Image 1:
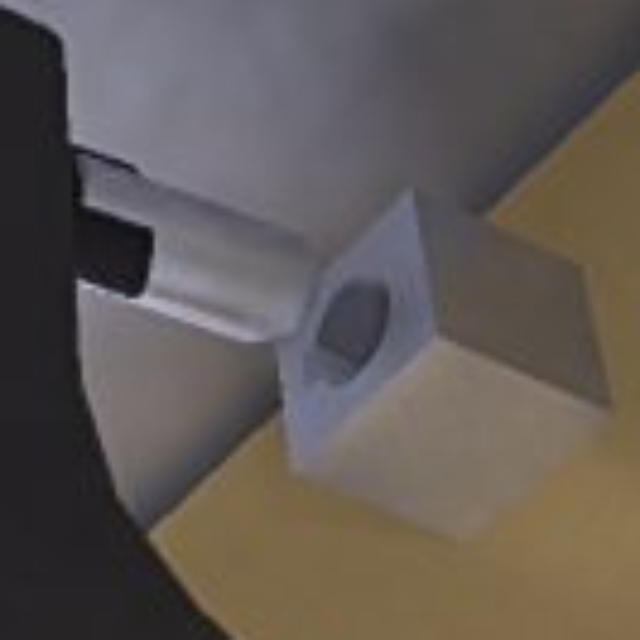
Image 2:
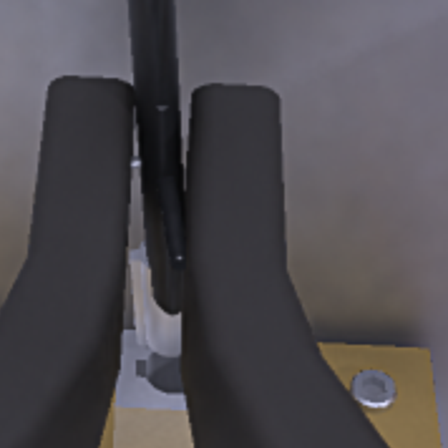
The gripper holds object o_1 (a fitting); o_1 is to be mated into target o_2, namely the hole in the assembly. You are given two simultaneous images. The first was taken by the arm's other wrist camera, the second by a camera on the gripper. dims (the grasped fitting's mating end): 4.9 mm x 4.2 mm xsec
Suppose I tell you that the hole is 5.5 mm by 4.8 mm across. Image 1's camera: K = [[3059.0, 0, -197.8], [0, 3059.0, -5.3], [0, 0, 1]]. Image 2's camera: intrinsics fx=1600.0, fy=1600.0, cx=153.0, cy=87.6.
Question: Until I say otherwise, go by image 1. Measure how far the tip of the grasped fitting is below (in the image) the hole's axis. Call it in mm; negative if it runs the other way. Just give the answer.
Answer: -0.6
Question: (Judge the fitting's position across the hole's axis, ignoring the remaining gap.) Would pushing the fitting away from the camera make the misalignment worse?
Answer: Yes
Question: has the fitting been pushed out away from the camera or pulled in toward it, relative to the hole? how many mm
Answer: pushed out away from the camera, 1.2 mm
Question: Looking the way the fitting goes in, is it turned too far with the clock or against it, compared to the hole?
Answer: Against it
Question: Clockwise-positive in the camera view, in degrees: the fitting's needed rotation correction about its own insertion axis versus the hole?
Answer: 8°
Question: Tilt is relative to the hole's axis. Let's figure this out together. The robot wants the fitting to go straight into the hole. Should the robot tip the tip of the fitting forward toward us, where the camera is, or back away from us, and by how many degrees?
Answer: Back away from us, 4 degrees.
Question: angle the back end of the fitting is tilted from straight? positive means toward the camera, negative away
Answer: -4°
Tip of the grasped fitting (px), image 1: (298, 290)
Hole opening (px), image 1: (351, 328)
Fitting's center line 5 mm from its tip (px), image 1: (187, 250)
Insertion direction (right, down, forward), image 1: [0.87, 0.39, 0.32]
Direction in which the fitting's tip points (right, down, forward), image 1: [0.91, 0.33, 0.26]
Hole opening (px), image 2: (174, 370)
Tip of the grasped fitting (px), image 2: (171, 340)
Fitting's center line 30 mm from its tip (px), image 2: (154, 55)
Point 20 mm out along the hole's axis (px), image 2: (188, 196)
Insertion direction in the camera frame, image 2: [-0.04, 0.74, 0.67]
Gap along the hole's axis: 2.1 mm
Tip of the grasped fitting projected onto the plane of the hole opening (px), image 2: (170, 357)
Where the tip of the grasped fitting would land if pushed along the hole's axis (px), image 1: (342, 309)
